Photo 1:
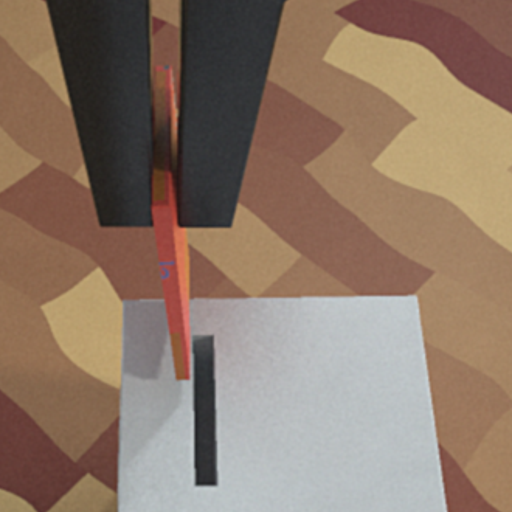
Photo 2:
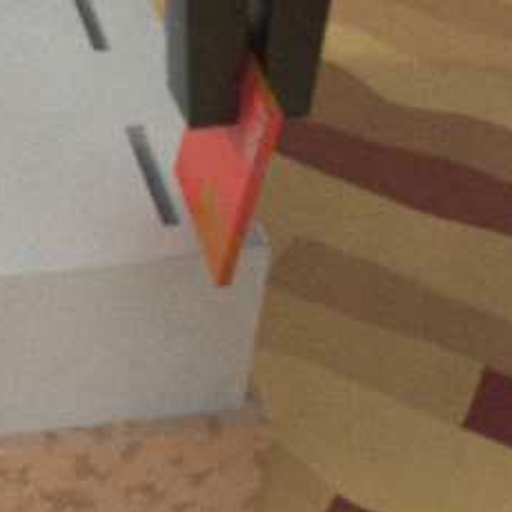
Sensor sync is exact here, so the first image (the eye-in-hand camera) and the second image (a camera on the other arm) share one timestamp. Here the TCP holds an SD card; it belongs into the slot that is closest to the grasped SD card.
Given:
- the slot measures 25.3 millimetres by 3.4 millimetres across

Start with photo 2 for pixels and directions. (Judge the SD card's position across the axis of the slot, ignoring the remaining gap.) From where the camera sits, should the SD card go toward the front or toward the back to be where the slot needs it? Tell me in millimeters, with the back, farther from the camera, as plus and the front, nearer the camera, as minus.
+13.1 mm
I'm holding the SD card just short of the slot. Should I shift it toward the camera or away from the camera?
I should shift it away from the camera.
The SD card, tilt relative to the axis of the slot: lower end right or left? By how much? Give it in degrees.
5° left
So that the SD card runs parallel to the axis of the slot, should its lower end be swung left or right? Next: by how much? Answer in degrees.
5° right
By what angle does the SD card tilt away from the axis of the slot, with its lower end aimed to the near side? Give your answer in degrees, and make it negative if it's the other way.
-4
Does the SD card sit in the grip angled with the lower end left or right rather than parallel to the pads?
left
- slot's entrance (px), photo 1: (204, 407)
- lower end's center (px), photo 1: (182, 316)
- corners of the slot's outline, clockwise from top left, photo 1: (192, 335), (214, 334), (217, 486), (194, 486)
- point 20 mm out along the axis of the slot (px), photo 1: (206, 331)
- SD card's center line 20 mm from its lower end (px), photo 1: (171, 214)
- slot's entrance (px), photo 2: (153, 173)
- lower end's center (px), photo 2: (200, 226)
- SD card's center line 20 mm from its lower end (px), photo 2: (228, 123)
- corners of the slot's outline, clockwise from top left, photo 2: (123, 126), (143, 124), (185, 224), (163, 226)
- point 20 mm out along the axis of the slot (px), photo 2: (164, 65)
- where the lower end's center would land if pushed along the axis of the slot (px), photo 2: (199, 233)
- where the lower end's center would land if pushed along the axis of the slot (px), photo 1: (183, 321)
